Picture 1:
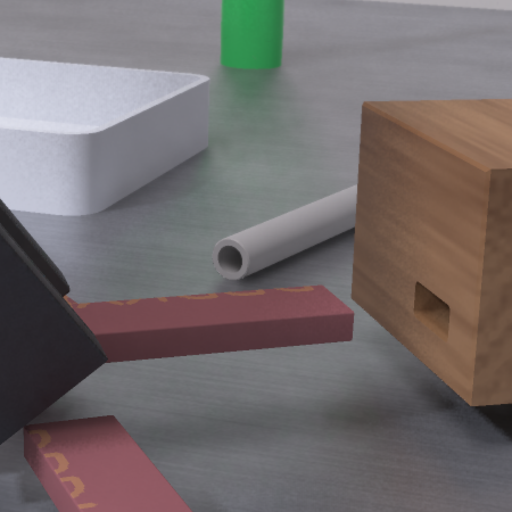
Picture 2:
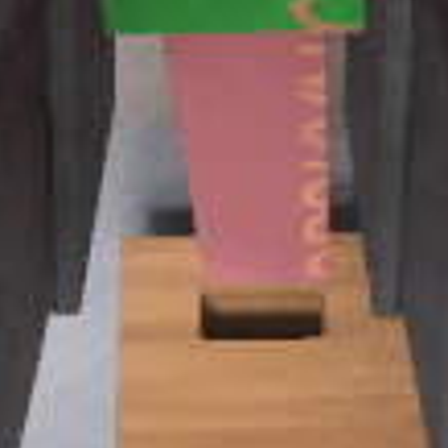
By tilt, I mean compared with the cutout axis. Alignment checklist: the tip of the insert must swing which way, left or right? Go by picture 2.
left

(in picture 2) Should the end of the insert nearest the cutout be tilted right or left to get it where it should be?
left

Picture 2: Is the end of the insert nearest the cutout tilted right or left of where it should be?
right

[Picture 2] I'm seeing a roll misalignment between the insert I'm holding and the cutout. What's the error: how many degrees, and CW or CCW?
2° CW

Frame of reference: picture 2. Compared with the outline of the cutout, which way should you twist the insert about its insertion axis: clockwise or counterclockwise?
Twist it counterclockwise.

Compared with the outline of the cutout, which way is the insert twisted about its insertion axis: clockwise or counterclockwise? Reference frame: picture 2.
It's twisted clockwise.

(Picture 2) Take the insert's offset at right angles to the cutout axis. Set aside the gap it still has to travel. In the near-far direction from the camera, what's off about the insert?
It's too near the camera.

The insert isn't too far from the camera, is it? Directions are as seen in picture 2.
No, it isn't.

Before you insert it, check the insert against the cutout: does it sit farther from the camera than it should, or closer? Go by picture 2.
Closer
